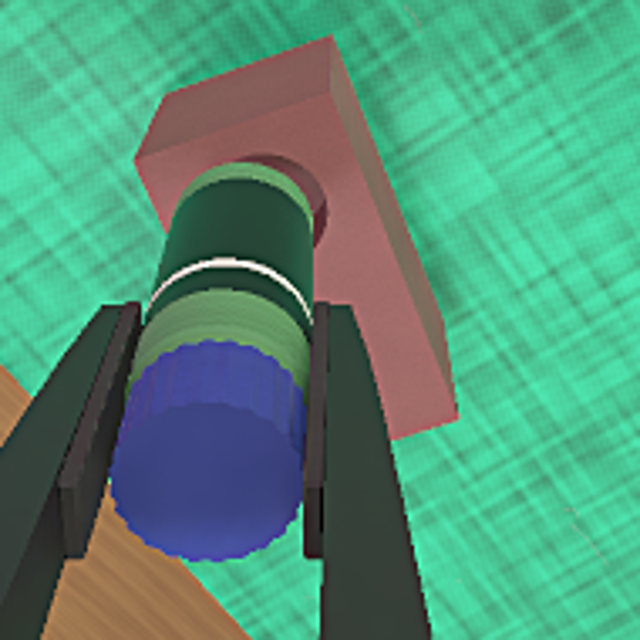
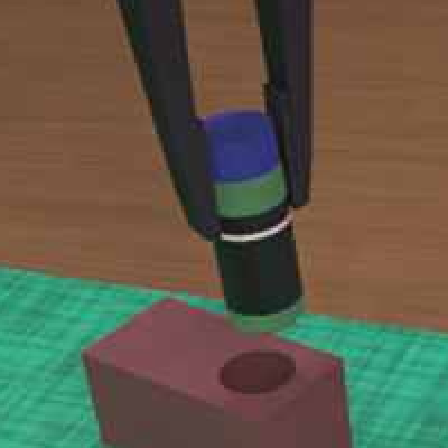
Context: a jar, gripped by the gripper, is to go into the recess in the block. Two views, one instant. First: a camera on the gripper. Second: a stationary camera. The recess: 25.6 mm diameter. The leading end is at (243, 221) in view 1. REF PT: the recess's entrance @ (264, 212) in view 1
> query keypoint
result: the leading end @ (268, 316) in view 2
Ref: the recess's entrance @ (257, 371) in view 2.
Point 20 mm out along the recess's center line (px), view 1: (256, 261)
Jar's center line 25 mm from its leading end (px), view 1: (232, 300)
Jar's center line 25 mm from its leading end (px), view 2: (254, 246)
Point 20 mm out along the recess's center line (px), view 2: (249, 319)
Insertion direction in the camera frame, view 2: [0.07, 0.80, 0.60]
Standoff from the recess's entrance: 26.0 mm
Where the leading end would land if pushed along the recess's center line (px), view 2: (278, 384)
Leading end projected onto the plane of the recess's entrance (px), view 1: (256, 161)

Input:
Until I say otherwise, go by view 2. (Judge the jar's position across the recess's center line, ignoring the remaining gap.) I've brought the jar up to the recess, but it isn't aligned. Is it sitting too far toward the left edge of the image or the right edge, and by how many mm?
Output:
The right edge, 6.1 mm

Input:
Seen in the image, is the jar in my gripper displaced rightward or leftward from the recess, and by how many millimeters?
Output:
Rightward, 6.1 mm

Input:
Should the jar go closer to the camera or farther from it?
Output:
Farther

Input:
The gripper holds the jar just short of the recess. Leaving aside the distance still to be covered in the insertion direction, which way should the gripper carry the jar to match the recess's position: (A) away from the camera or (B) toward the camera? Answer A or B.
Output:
A

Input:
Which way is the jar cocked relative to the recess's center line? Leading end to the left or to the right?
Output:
Right

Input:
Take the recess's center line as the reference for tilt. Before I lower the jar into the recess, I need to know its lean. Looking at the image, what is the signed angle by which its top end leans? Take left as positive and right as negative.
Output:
2°

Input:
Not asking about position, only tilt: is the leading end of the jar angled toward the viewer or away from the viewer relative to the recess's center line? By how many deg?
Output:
1 degree toward
